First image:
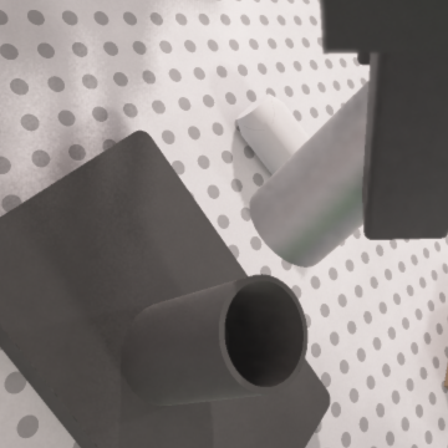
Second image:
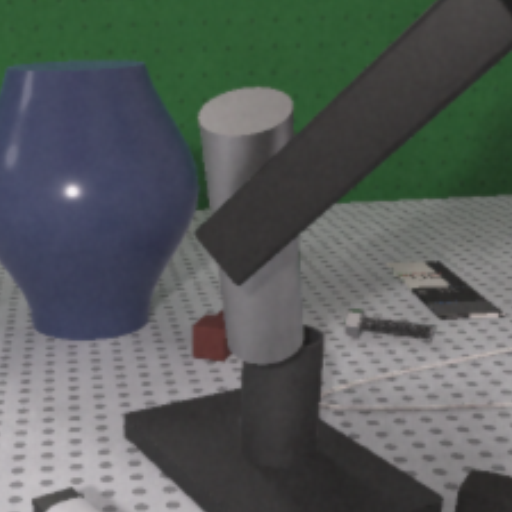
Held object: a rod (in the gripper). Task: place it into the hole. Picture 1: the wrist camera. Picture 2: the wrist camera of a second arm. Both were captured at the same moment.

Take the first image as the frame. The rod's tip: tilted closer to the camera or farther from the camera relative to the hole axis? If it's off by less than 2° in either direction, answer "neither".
closer
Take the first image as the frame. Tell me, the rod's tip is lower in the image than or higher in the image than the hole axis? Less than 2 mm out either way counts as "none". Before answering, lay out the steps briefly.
Tip at [287, 226], hole at [266, 332]
Gap along the axis ≈ 7.6 mm
Pushed straight in, it lands at [268, 233]
Its miss has a component of 94.6 px up in the image
Scale that way ≈ 3.98 px/mm
Offset = 94.6 / 3.98 = 23.8 mm
Final answer: higher
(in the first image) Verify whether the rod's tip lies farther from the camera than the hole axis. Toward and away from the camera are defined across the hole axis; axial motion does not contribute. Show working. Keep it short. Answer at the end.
The first image: tip at [287, 226], hole at [266, 332]
The second image: tip at [265, 338], hole at [283, 335]
Let g be the gap along the axis, d the offset away from the first image's camera, and s the offset downward in the first image
s ≈ -23.8 mm
In the first image it looks 9.4 mm out along the axis: 0.65 g + 0.76 d + 0.08 s = 9.4
In the second image it looks -1.1 mm out along the axis: 0.94 g - 0.04 d + 0.33 s = -1.1
Solving: g = 7.5 mm, d = 8.4 mm
Final answer: yes
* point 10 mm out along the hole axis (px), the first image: [293, 326]
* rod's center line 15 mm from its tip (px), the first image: [325, 191]
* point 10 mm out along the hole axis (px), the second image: [284, 307]
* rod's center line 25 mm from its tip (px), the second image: [259, 275]
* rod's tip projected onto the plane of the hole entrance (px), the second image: [264, 360]
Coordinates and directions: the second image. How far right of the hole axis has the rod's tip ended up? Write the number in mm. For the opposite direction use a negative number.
-6.0
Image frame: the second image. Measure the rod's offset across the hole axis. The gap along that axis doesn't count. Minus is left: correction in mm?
6.0 mm
